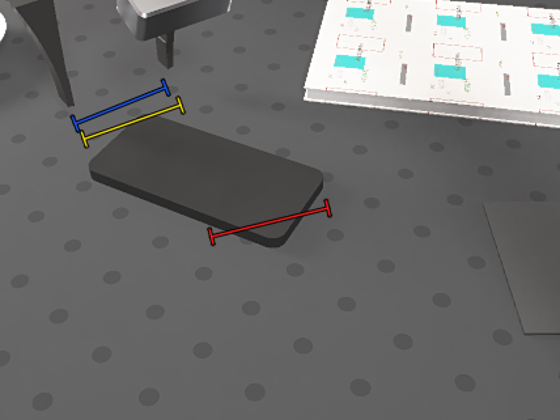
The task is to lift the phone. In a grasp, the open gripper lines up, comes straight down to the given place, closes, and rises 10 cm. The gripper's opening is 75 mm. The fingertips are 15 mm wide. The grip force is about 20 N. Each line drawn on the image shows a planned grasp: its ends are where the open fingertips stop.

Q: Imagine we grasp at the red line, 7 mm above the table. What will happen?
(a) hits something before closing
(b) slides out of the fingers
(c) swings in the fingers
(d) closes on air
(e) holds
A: b
